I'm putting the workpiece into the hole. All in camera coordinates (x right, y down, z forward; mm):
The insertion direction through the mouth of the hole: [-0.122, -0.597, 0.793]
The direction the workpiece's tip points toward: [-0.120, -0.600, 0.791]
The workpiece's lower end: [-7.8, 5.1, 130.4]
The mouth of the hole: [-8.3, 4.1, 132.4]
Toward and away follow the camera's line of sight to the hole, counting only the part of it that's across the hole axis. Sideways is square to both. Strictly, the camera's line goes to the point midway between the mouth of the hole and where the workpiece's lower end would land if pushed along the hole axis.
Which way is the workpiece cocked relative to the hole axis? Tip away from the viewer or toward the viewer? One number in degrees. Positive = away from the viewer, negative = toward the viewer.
0
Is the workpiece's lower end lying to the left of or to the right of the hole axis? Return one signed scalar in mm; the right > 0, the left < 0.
0.3
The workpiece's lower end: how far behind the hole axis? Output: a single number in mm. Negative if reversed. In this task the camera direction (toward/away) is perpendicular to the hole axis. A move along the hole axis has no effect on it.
-0.4
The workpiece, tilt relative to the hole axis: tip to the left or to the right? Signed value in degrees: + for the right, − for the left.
0
